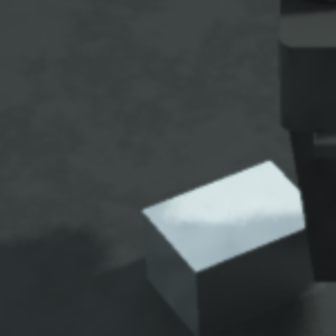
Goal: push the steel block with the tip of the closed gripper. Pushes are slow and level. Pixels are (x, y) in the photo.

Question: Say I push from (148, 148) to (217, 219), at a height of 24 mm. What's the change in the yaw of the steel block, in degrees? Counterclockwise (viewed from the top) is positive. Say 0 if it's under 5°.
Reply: 0
